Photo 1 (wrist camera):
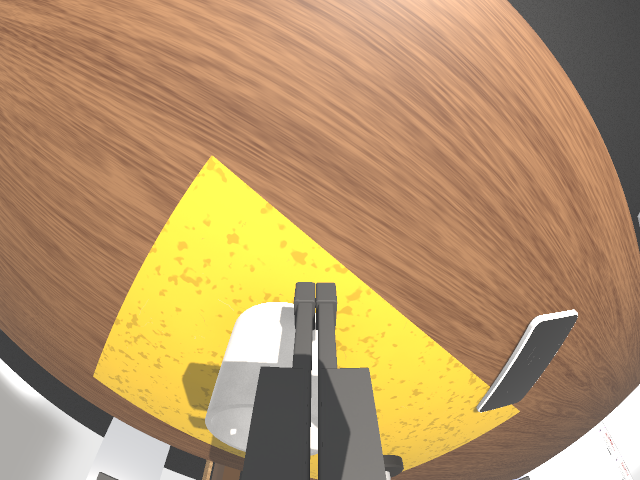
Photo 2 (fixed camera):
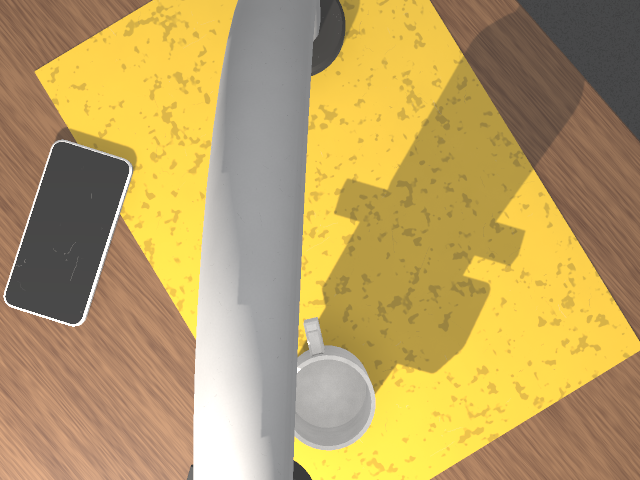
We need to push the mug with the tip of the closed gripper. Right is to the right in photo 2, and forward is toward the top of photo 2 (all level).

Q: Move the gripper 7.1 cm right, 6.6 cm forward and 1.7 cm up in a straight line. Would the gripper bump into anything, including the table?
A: Yes.
